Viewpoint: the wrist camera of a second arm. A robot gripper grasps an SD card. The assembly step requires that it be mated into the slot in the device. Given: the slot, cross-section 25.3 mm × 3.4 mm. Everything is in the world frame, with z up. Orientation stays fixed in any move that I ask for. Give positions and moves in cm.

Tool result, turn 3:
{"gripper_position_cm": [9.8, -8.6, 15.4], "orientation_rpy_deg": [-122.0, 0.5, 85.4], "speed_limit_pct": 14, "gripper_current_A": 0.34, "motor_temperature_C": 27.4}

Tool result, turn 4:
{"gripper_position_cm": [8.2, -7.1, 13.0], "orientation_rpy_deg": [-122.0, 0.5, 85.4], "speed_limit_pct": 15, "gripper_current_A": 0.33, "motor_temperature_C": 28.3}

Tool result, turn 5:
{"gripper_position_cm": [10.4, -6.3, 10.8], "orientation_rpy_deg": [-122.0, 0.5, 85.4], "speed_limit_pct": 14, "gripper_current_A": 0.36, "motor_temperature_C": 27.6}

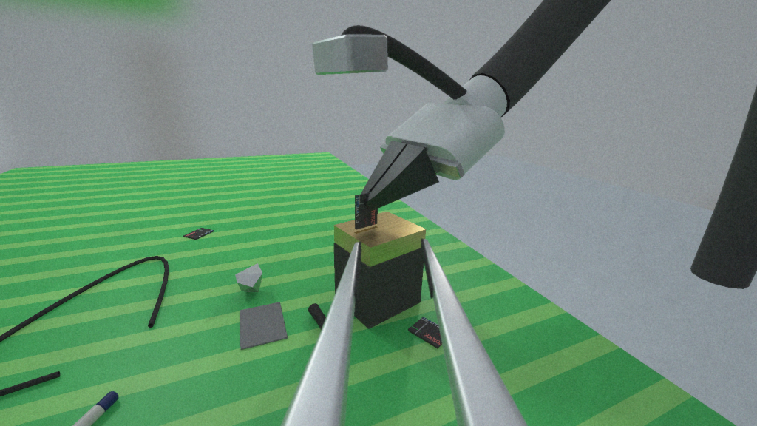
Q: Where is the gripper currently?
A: [10.4, -6.3, 10.8]

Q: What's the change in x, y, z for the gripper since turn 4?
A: [2.2, 0.8, -2.2]
